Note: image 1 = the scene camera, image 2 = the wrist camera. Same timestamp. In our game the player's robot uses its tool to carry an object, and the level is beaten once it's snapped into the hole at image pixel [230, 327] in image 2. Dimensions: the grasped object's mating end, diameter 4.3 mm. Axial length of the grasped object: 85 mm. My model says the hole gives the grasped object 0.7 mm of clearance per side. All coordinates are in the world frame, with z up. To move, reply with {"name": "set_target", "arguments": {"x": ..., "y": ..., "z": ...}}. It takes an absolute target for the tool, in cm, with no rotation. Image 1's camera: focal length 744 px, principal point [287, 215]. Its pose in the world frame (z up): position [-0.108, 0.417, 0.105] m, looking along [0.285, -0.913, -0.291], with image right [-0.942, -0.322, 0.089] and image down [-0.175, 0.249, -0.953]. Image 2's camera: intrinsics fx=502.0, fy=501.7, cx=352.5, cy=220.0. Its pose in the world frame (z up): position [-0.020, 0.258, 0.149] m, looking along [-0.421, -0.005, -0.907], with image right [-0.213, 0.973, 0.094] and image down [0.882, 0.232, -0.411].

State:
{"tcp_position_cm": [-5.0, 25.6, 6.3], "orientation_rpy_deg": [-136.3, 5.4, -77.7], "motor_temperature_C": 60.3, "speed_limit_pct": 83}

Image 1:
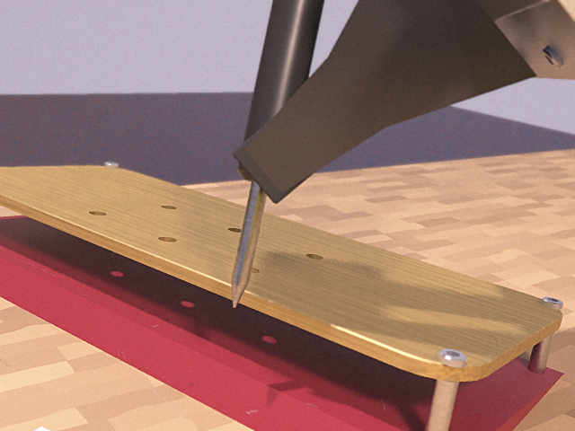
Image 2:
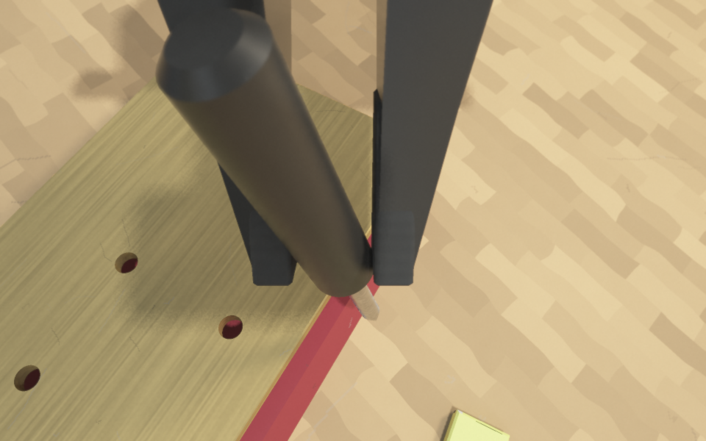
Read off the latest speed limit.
83%
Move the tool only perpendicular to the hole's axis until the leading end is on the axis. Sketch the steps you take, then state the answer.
Now at [-5.0, 25.6, 6.3]
Move by [0.9, -3.3, -0.3]
x: -5.0 + 0.9 = -4.1
y: 25.6 - 3.3 = 22.3
z: 6.3 - 0.3 = 6.0
Final answer: {"name": "set_target", "arguments": {"x": -4.1, "y": 22.3, "z": 6.0}}
